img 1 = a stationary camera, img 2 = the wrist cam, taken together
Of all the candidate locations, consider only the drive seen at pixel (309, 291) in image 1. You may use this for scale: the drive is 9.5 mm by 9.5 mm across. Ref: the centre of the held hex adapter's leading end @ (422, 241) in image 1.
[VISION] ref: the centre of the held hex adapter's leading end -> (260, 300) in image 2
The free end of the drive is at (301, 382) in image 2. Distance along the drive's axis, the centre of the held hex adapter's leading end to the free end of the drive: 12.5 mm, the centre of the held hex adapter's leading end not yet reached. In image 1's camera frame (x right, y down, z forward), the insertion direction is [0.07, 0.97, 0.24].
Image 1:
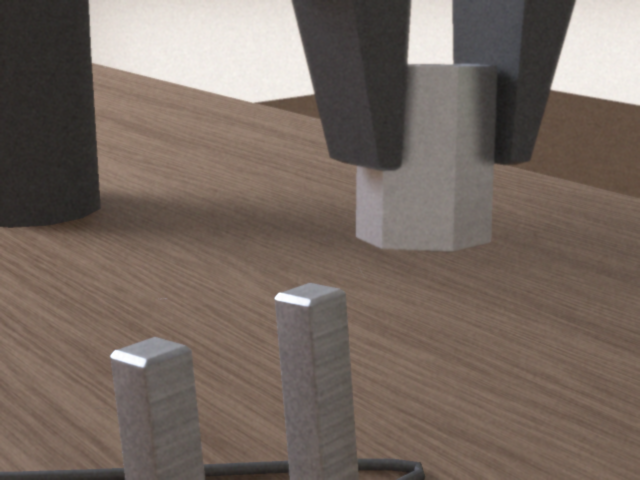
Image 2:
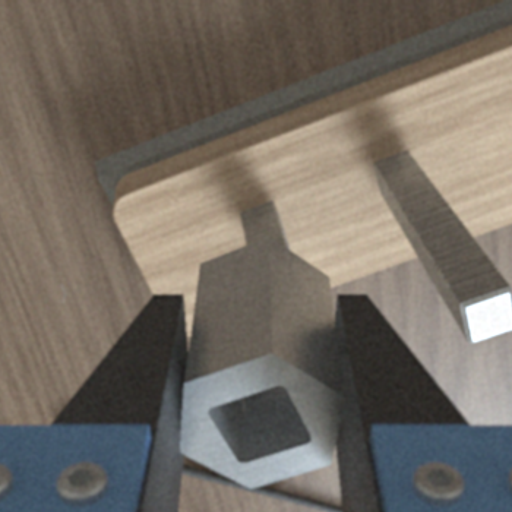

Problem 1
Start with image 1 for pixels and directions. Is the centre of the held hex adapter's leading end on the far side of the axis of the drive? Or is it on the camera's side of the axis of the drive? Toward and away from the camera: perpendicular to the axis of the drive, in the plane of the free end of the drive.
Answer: Camera's side
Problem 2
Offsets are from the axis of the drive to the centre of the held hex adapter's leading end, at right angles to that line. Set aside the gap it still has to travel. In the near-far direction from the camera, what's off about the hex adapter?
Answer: It's too near the camera.
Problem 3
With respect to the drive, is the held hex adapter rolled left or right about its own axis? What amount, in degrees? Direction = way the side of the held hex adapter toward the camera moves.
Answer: 3.9° right
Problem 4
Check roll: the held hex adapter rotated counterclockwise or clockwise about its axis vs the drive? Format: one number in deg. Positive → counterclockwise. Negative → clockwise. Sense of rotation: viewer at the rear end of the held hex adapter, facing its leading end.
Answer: +3.9
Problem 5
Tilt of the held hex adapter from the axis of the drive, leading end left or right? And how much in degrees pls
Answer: 4.5° left
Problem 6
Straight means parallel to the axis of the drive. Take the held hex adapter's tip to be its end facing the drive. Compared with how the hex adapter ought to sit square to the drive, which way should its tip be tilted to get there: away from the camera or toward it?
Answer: Away from the camera
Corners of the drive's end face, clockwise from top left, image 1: (278, 293), (309, 282), (341, 288), (310, 300)
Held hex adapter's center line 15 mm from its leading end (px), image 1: (425, 148)
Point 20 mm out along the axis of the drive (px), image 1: (301, 181)
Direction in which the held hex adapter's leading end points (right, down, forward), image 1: [-0.01, 0.98, 0.17]
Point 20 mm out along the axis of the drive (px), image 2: (319, 456)
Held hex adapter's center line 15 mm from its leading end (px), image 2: (260, 360)
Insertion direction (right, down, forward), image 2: [-0.10, -0.59, 0.80]
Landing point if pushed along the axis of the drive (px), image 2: (252, 261)
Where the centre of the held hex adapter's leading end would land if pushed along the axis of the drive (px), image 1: (426, 315)
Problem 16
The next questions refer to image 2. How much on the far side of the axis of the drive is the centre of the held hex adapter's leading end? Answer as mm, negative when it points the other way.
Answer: -26.8
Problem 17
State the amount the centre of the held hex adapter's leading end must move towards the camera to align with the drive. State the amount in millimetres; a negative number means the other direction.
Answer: -26.8
